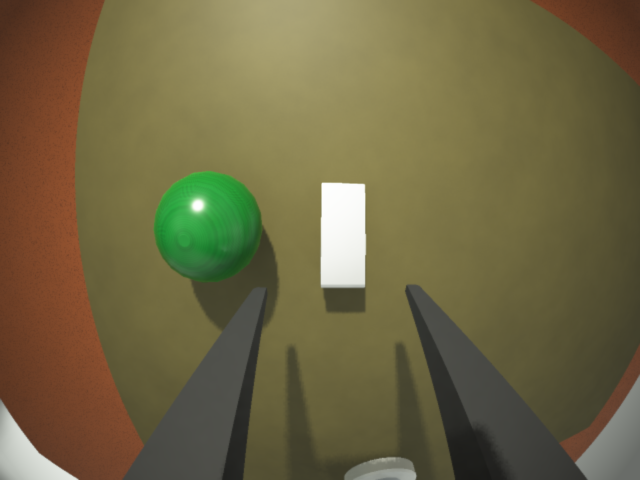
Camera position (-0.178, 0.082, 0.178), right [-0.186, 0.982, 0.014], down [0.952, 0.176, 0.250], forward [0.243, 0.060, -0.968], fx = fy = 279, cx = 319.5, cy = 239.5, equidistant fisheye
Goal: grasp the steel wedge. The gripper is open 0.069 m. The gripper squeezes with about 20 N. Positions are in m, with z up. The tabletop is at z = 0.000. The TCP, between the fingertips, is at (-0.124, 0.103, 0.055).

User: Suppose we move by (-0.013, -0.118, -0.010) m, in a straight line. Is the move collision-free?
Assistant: No.

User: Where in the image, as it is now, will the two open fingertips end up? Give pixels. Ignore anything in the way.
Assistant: (94, 222) and (184, 218)

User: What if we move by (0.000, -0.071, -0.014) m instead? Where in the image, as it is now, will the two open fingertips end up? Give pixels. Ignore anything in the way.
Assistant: (154, 254) and (267, 255)

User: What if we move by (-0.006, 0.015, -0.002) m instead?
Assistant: (300, 283) and (433, 279)

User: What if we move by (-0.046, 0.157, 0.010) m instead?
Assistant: (555, 258) and (608, 254)
